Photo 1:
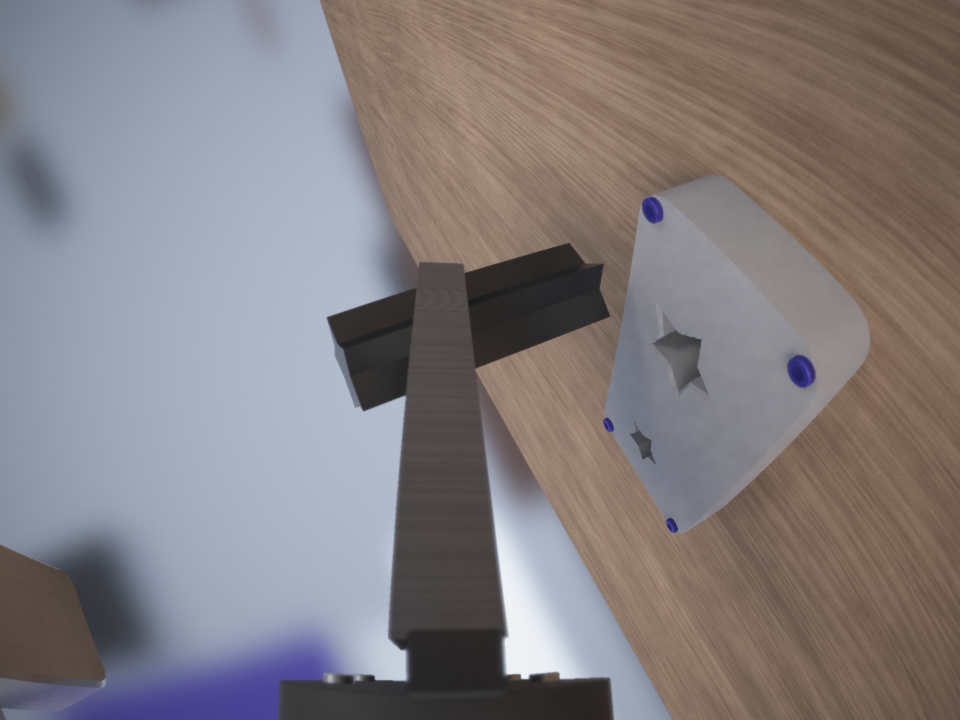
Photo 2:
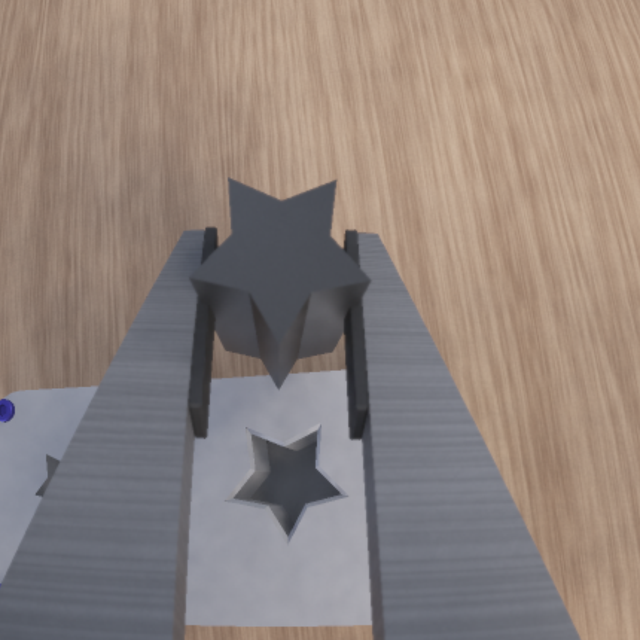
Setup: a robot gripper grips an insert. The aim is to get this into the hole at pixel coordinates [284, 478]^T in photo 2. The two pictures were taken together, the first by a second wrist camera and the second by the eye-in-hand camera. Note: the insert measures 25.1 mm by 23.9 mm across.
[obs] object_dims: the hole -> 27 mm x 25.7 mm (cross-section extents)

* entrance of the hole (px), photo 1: [677, 357]
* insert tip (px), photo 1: [583, 285]
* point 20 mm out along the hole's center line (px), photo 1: [617, 388]
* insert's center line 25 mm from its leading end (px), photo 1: [512, 309]
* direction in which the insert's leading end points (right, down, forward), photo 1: [0.87, -0.33, 0.35]
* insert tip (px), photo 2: [279, 334]
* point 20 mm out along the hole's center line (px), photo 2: [264, 475]
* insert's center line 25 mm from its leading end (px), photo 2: [279, 314]
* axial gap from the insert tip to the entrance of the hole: 10.5 mm
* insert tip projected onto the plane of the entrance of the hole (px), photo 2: [288, 343]
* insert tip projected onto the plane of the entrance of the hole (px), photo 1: [613, 272]
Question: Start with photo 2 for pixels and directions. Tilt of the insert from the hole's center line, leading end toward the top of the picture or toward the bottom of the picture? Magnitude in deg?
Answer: 4° up
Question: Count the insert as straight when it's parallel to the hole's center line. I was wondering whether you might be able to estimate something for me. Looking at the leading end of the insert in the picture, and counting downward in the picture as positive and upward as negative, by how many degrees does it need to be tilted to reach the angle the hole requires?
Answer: +4°
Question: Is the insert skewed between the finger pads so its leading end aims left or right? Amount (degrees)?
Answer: 0°
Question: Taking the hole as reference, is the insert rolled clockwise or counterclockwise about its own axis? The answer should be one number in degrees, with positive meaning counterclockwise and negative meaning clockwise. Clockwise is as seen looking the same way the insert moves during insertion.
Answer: -3
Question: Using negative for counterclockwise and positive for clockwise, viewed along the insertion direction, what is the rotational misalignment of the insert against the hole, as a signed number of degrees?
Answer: +3°
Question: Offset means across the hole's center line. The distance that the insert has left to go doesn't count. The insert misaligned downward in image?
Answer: No
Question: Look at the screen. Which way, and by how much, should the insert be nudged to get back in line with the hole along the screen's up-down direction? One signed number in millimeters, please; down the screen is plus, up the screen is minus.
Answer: +33.2 mm
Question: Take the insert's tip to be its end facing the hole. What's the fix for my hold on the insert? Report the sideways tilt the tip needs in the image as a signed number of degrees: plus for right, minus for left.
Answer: 13°
